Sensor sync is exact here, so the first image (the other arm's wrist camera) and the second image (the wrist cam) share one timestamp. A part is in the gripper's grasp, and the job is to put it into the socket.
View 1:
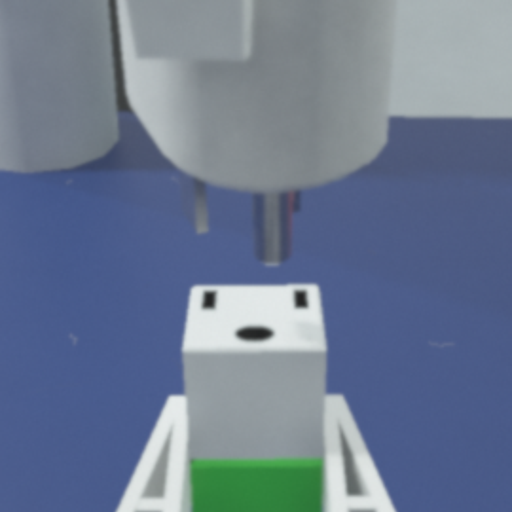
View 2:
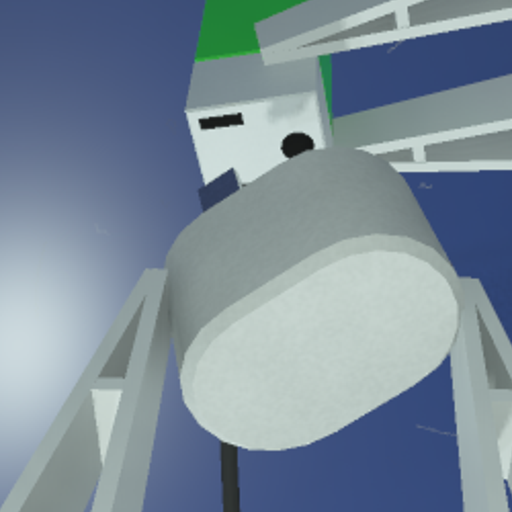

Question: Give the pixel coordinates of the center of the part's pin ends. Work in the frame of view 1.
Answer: (255, 232)
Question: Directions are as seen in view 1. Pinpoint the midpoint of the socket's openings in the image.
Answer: (254, 314)
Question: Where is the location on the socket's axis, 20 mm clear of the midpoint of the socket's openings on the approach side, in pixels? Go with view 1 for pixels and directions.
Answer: (252, 168)
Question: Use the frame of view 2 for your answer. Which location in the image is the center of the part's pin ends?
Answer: (269, 191)
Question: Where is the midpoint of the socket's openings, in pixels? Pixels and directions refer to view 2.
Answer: (261, 152)
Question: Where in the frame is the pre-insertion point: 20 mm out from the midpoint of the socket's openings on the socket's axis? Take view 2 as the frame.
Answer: (255, 223)
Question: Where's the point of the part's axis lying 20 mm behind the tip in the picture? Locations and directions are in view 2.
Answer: (295, 266)
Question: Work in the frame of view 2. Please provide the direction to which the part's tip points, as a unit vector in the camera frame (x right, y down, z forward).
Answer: [-0.21, -0.58, 0.79]
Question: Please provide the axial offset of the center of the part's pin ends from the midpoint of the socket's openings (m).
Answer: 0.0122 m
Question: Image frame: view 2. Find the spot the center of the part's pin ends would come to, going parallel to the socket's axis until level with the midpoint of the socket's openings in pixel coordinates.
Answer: (272, 149)
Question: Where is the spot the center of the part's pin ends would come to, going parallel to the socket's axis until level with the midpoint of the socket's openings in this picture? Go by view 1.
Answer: (256, 320)
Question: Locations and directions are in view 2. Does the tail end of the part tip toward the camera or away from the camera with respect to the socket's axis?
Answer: toward
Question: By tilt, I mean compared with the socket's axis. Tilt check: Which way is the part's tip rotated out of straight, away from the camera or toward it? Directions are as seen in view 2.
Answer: The tip is rotated 3° away from the camera.
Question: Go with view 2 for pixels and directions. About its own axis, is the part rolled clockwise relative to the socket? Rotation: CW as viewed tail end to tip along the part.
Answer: no
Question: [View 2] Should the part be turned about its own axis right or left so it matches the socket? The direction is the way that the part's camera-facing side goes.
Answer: right
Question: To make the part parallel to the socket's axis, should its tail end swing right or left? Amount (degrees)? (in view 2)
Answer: left, 12 degrees
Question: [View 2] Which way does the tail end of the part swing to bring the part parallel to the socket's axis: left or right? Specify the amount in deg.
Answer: left, 12 degrees
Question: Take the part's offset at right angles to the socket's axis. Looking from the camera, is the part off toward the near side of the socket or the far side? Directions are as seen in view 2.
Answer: Near side
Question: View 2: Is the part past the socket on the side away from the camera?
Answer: No
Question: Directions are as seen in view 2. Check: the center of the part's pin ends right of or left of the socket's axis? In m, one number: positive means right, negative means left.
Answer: 0.0017
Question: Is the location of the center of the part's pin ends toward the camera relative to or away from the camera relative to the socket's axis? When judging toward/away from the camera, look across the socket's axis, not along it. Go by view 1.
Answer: toward
